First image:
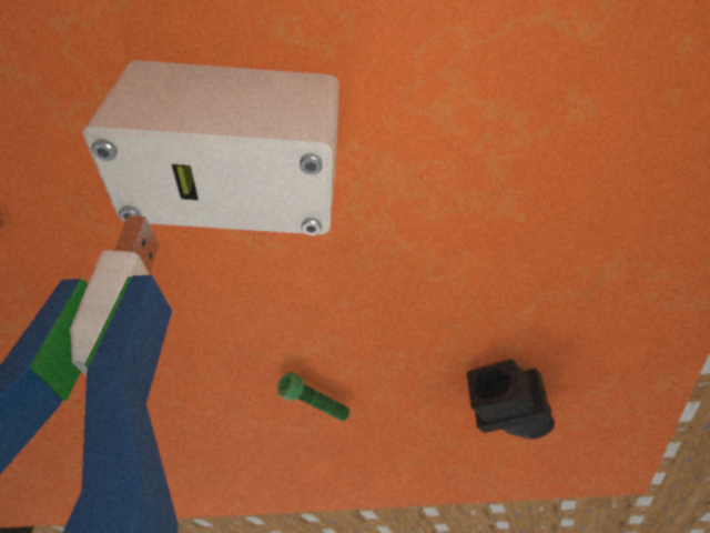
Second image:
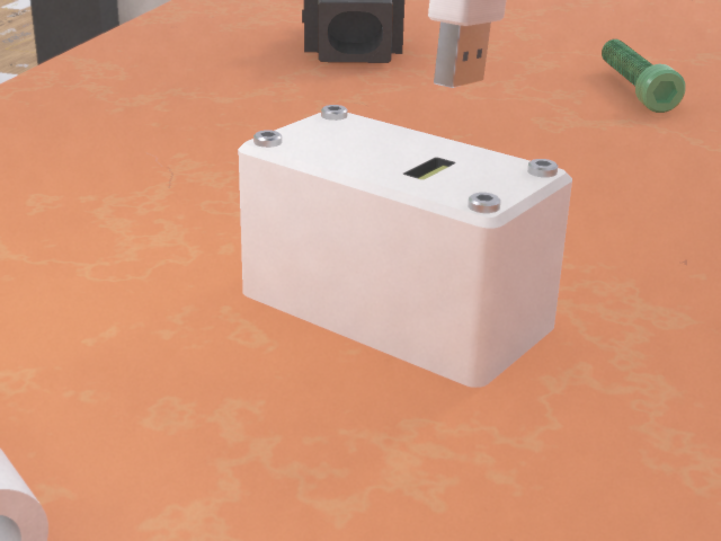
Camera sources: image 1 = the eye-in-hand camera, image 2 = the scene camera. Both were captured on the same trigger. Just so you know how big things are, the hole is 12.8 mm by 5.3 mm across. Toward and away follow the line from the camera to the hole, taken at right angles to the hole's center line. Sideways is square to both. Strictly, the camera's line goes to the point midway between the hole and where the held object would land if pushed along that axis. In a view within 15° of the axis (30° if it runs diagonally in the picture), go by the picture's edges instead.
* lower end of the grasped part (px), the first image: (144, 230)
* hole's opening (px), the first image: (185, 182)
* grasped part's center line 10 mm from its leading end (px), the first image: (132, 262)
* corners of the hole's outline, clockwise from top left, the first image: (170, 163), (190, 164), (199, 200), (180, 199)
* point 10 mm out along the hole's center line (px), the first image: (175, 207)
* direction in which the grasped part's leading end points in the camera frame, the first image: [0.04, -0.82, 0.57]
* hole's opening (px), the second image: (429, 168)
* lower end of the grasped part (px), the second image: (458, 82)
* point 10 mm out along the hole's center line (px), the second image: (432, 121)
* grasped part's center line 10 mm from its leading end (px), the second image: (465, 30)
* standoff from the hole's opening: 19 mm
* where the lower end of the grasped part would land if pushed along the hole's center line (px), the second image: (452, 174)
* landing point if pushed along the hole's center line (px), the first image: (165, 181)

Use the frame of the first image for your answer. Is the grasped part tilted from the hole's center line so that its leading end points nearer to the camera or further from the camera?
nearer

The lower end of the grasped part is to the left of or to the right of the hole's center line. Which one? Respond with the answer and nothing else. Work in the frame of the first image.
left

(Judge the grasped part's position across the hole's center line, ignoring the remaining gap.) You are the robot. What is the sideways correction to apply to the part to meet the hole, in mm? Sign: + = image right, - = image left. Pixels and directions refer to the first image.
+5 mm

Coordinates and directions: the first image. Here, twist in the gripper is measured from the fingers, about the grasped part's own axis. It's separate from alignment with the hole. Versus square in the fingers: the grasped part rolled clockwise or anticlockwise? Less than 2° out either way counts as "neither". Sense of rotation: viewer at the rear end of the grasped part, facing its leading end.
clockwise

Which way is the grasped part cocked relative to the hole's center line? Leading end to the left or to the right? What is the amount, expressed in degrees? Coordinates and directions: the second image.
3° left

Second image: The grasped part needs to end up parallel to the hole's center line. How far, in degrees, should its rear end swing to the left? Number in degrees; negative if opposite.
3
